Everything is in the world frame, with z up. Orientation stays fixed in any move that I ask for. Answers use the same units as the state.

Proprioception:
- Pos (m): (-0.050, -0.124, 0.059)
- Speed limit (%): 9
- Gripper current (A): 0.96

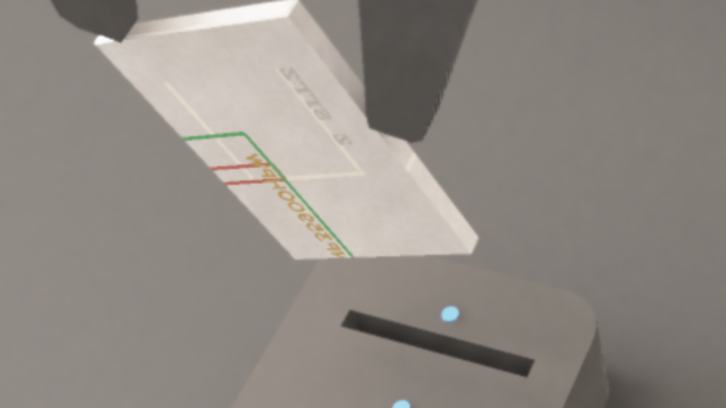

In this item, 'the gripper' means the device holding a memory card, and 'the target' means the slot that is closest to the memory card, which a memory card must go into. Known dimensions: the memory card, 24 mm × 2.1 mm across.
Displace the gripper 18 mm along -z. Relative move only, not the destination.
(0.000, 0.000, -0.018)

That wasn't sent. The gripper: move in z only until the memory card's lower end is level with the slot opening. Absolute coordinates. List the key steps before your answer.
Now at (-0.050, -0.124, 0.059)
Move by (0.000, 0.000, -0.019)
x: -0.050 + 0.000 = -0.050
y: -0.124 + 0.000 = -0.124
z: 0.059 - 0.019 = 0.040
Answer: (-0.050, -0.124, 0.040)
